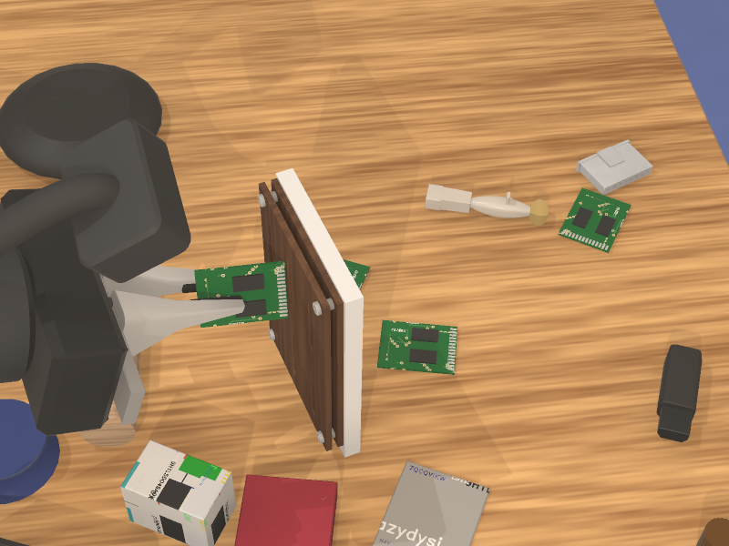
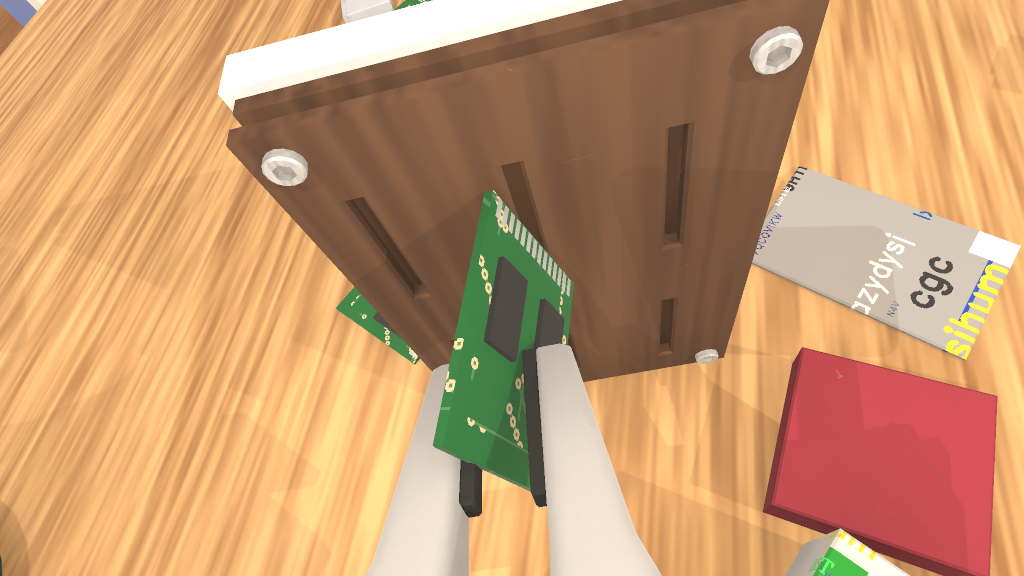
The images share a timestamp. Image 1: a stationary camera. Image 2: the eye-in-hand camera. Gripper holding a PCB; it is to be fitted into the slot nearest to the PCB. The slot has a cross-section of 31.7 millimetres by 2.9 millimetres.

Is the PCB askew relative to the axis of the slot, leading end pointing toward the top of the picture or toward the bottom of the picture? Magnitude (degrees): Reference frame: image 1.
12° down
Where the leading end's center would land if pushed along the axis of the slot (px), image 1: x=289, y=288

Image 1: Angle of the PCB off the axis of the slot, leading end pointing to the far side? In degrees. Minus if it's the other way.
-8

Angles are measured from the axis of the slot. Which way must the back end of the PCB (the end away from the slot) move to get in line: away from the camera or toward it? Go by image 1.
Toward it

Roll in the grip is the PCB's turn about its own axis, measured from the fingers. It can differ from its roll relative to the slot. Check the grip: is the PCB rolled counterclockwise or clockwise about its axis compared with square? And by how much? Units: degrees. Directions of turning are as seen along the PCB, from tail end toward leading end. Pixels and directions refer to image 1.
18° counterclockwise
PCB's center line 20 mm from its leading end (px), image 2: x=519, y=345
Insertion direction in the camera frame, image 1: [0.92, -0.30, 0.26]
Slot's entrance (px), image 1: x=289, y=285
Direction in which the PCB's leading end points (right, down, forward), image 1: [0.99, -0.10, 0.13]
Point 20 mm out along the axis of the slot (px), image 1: x=248, y=298

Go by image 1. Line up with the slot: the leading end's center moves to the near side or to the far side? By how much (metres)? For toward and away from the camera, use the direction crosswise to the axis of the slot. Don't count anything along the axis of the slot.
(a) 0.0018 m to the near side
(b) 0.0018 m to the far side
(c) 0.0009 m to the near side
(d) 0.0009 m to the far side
a

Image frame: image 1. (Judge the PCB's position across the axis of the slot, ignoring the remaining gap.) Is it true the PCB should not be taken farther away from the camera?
Yes
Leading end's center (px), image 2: x=534, y=241
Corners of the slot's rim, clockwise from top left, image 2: x=501, y=168, x=519, y=164, x=550, y=270, x=536, y=273

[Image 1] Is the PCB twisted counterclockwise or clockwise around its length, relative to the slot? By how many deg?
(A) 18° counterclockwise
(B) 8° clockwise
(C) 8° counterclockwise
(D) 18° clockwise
A

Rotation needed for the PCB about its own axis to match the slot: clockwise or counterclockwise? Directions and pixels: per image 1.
Clockwise
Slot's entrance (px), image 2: x=529, y=226
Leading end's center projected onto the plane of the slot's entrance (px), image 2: x=532, y=234
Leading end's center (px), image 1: x=286, y=289
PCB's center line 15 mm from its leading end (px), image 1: x=253, y=293

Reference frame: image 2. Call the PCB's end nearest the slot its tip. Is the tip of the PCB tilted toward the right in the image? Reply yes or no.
yes
